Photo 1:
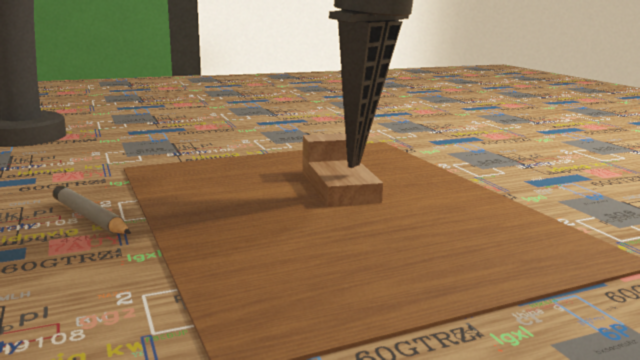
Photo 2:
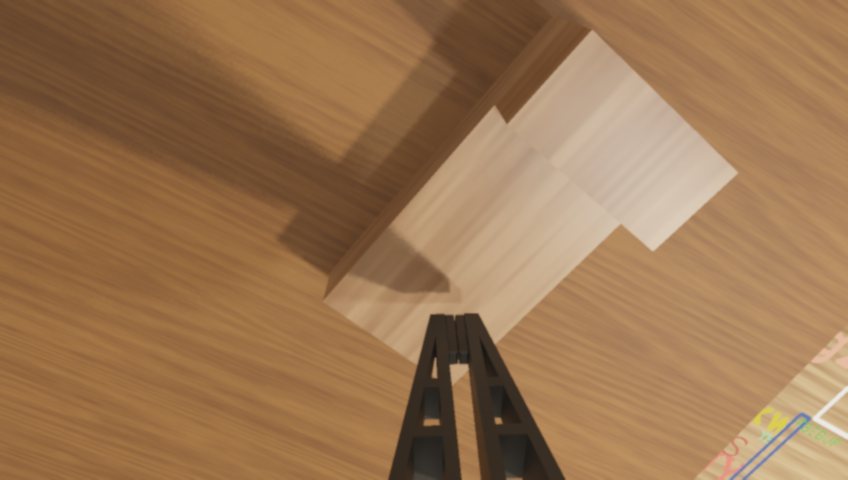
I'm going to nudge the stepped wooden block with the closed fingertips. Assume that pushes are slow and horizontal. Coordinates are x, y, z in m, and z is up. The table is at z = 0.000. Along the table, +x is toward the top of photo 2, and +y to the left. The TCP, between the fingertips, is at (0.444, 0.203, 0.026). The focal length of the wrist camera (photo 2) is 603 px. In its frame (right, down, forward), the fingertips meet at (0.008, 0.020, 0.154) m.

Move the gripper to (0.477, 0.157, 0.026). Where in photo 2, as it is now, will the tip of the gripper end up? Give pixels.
(651, 196)

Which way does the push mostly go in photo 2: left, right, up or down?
right

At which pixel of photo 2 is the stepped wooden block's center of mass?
(519, 200)

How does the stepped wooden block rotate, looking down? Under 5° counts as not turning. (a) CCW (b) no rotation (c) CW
a

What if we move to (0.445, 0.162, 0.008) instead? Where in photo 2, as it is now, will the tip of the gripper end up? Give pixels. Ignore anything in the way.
(594, 280)

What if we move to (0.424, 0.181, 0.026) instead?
(534, 383)
